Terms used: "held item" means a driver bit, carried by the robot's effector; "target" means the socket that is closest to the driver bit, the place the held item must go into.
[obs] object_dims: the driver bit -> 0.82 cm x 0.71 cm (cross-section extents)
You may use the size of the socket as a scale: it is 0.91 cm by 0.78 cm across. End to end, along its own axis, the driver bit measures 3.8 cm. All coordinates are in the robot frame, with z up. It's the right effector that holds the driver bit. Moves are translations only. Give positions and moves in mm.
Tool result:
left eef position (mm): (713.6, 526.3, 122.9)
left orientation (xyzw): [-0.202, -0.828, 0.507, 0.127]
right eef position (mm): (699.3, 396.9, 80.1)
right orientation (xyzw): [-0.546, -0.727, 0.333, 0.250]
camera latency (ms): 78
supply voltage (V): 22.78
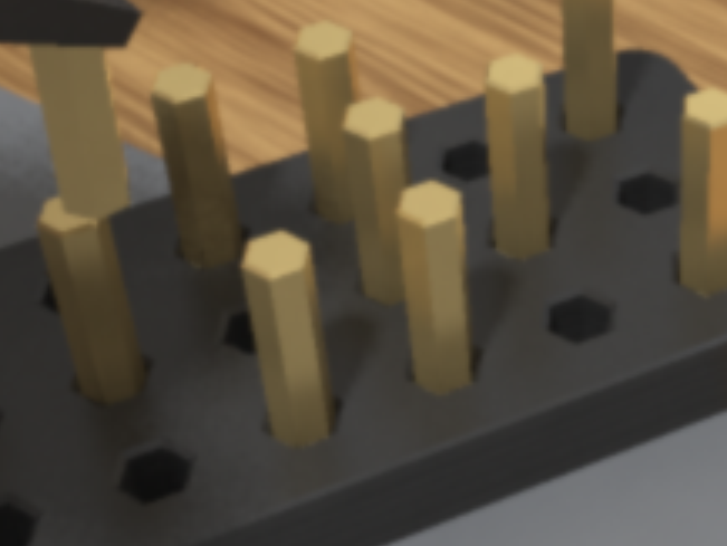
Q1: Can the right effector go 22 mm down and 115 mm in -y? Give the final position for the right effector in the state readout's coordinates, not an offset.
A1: (699.3, 281.9, 58.1)

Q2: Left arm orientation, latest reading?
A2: [-0.202, -0.828, 0.507, 0.127]

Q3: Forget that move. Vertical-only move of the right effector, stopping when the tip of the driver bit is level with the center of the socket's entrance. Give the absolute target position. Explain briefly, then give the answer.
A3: Now at (699.3, 396.9, 80.1)
Move by (0.0, 0.0, -40.4)
x: 699.3 + 0.0 = 699.3
y: 396.9 + 0.0 = 396.9
z: 80.1 - 40.4 = 39.7
Answer: (699.3, 396.9, 39.7)
